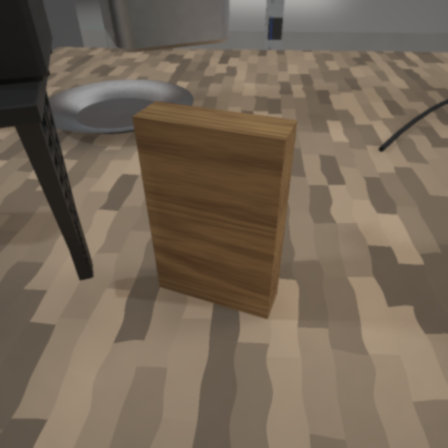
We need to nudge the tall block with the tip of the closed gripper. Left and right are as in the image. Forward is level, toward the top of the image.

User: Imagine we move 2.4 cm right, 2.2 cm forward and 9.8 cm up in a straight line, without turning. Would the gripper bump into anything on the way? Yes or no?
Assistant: No
